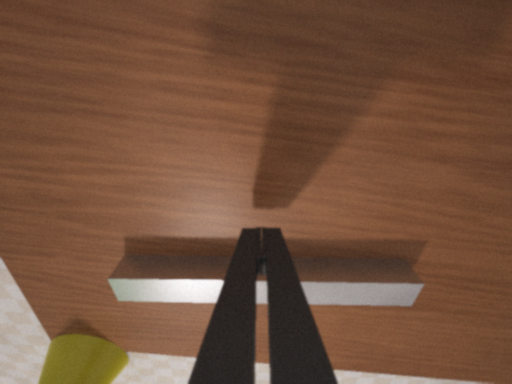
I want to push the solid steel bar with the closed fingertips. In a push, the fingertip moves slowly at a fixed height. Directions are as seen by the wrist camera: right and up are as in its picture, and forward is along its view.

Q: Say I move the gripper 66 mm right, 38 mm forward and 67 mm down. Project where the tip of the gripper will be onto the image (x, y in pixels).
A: (359, 325)

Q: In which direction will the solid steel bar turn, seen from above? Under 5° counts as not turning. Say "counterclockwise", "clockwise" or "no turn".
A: clockwise
